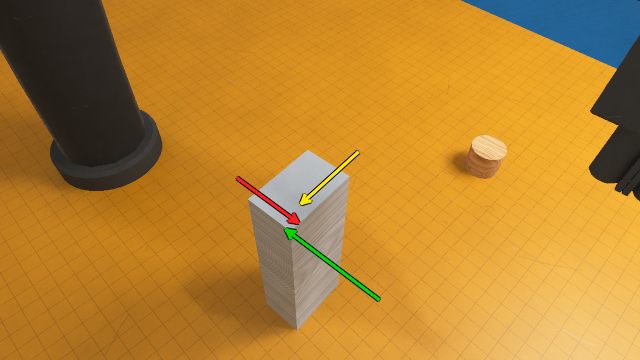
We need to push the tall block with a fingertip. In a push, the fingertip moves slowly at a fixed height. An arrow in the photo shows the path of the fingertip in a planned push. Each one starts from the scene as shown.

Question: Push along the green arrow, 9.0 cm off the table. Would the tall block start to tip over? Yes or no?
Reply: Yes

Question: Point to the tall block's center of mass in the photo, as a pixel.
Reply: [301, 250]

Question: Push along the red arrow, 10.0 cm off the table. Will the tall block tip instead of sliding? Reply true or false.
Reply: true
